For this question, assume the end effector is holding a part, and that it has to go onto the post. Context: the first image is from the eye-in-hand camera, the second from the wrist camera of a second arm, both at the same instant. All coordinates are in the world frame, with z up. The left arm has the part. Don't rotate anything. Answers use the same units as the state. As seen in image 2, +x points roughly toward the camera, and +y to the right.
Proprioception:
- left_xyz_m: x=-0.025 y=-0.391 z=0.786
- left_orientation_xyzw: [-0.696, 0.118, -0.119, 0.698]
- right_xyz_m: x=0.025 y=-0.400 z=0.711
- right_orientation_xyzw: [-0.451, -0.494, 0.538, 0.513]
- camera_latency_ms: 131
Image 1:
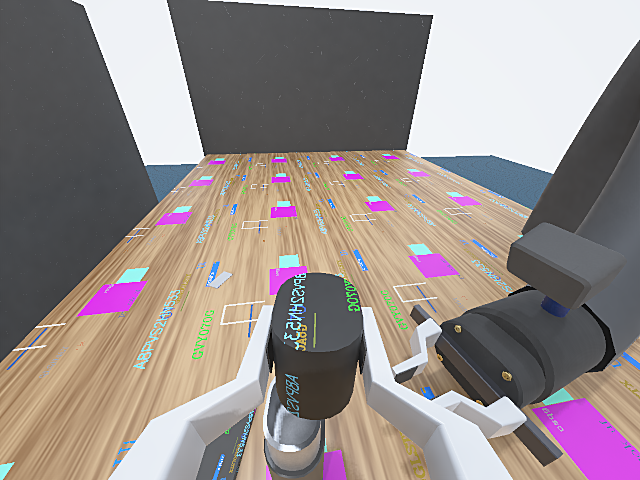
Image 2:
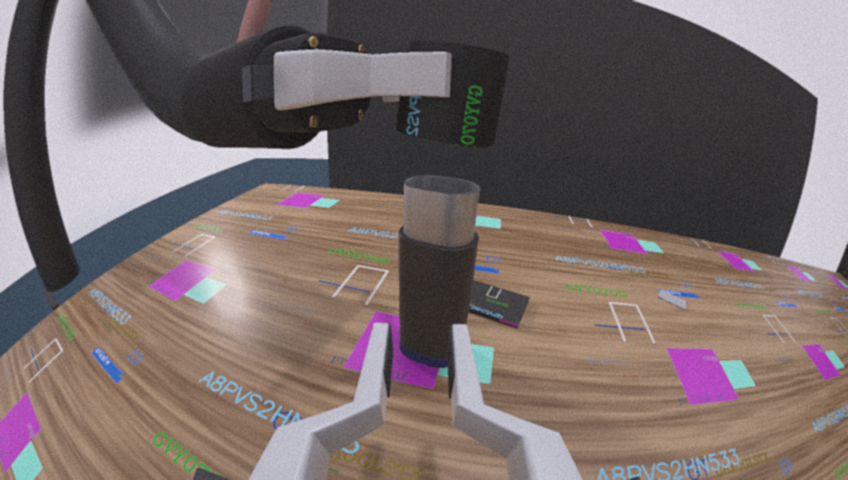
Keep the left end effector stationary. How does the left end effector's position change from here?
x=0.000 y=0.000 z=0.000
